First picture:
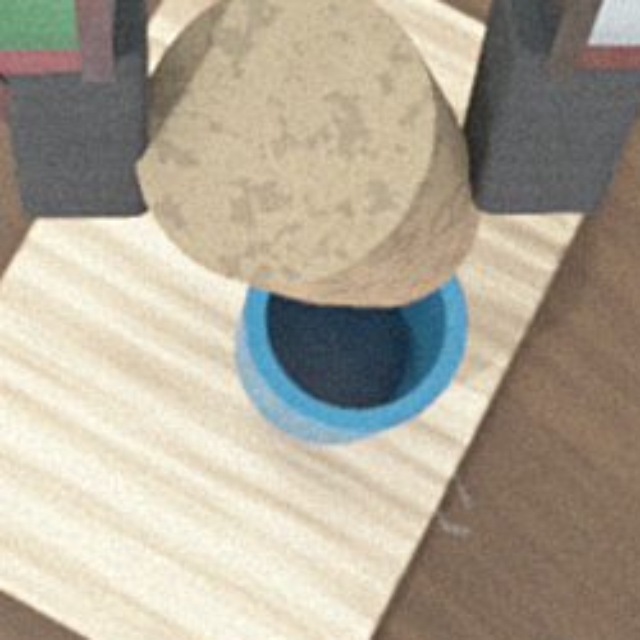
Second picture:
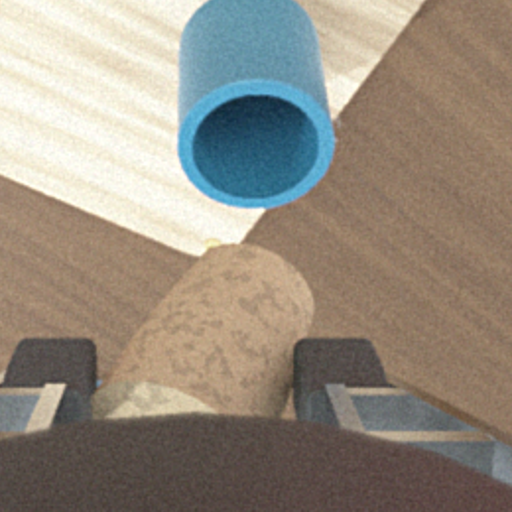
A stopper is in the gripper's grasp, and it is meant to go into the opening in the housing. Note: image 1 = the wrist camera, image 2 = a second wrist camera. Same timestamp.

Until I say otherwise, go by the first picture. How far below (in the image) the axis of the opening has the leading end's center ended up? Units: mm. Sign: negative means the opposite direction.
-5
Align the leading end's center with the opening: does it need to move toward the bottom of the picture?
Yes
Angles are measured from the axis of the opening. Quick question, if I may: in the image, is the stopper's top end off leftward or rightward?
It is off 22° leftward.
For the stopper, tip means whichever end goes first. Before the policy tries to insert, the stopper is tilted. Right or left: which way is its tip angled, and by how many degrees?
Right, 22 degrees
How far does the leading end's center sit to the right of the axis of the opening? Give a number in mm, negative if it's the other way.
-2
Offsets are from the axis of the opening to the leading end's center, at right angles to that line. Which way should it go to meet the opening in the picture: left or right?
Right
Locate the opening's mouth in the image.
[355, 319]
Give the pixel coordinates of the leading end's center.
[382, 208]
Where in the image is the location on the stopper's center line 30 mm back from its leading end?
[282, 132]
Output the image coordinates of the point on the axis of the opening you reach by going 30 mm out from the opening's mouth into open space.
[390, 279]
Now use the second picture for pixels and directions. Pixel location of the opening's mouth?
[255, 148]
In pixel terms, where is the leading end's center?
[251, 294]
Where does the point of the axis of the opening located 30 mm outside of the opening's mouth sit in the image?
[263, 260]
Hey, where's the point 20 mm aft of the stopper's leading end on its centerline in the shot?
[200, 389]
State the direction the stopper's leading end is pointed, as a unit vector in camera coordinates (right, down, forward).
[0.38, -0.63, 0.68]
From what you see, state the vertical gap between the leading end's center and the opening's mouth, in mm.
43 mm
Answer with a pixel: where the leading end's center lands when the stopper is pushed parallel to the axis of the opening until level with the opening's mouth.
[242, 126]
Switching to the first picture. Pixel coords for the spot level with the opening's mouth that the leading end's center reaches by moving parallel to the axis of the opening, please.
[335, 281]
